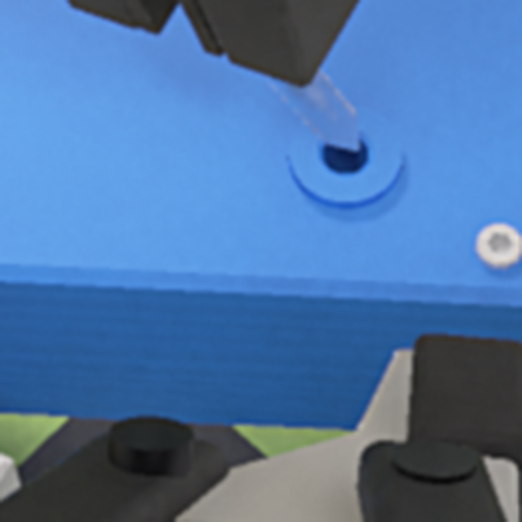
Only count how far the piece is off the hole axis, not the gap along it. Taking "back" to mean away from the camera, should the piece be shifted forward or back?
back

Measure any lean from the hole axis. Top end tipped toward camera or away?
toward

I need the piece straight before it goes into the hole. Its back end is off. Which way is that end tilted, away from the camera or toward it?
Toward the camera.

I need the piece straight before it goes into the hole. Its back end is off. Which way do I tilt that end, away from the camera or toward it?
Away from the camera.

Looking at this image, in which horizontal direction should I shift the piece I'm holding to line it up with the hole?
To the left.

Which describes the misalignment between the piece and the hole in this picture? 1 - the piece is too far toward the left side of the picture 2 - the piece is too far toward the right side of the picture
2

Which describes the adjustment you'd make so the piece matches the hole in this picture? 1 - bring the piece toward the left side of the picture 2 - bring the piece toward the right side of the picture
1

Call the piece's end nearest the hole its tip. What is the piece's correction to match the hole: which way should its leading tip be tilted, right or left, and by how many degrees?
Left, 19 degrees

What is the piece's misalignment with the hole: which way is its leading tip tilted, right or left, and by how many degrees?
Right, 19 degrees

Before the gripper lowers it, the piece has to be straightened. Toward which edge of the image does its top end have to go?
Right
